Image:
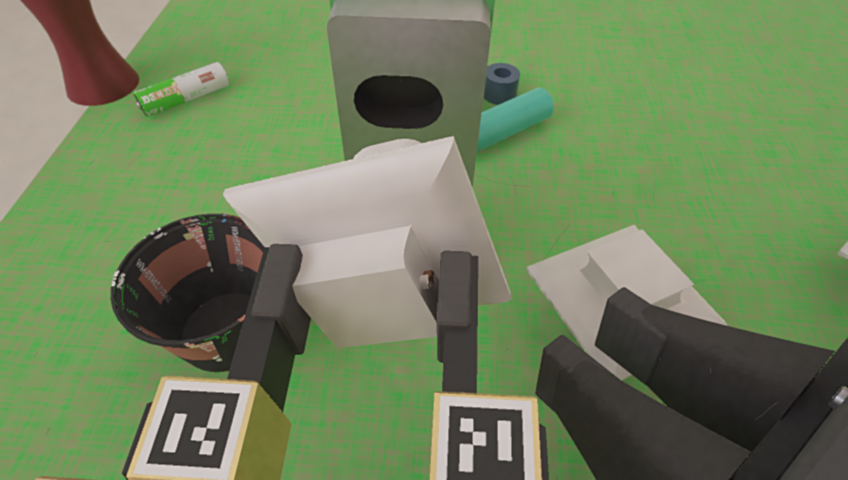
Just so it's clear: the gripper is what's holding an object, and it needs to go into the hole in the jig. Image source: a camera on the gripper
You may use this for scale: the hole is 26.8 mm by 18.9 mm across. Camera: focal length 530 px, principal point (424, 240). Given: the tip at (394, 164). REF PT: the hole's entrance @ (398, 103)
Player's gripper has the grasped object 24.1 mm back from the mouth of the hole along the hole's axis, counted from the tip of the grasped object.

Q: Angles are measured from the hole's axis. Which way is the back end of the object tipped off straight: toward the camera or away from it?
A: The back end is tipped toward the camera.

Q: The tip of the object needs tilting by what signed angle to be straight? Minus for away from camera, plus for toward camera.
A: +2.6°

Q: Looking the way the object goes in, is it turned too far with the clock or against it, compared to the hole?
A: Against it

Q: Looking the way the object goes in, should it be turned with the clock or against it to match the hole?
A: With it

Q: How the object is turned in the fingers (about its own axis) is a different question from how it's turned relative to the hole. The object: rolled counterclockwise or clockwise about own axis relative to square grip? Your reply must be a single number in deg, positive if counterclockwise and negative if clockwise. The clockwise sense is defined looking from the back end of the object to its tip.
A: +18.0

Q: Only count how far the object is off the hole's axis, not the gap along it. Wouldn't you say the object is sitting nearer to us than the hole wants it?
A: No

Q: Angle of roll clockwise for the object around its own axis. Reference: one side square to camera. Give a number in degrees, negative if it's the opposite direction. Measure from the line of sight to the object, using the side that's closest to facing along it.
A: -29.3

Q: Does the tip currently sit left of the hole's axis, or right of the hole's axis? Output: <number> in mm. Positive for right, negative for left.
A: +1

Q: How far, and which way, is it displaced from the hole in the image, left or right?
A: 1 mm right

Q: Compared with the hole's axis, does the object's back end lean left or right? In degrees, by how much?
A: 2.0° left

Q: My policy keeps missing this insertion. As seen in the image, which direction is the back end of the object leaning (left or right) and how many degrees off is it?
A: Left, 2.0 degrees

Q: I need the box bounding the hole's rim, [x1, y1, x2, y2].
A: [353, 75, 442, 128]

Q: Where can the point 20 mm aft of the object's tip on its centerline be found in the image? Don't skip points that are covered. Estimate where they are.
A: (384, 216)

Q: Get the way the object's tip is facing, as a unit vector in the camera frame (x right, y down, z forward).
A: [0.08, -0.74, 0.67]

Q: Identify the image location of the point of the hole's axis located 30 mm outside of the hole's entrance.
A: (389, 173)

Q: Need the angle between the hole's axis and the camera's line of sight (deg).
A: 36.8

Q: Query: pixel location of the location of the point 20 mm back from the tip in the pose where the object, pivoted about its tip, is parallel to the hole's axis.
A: (387, 219)

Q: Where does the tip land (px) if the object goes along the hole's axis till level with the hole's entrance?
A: (401, 109)
